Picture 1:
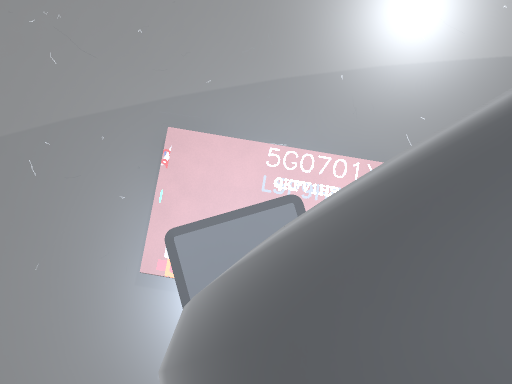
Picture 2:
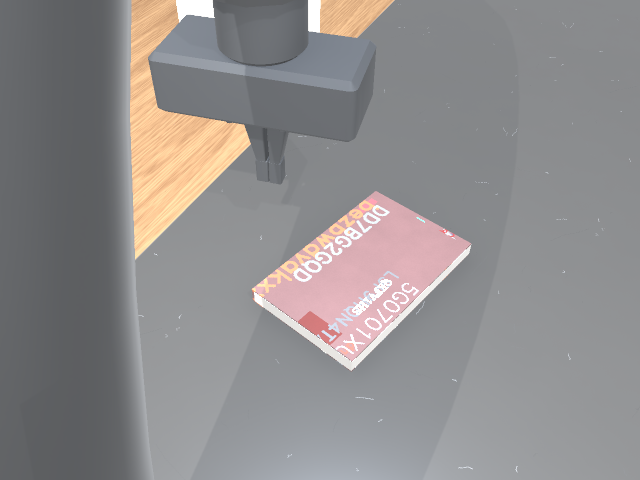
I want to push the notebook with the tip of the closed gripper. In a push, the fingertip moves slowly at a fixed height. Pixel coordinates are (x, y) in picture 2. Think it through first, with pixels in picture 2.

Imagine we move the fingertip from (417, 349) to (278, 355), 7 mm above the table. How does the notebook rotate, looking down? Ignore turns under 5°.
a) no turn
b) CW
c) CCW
Center of mass: (364, 271)
Looking along the push, its line passes 69 mm left of the center of mass.
Pushing on the left turns it clockwise.
Answer: b
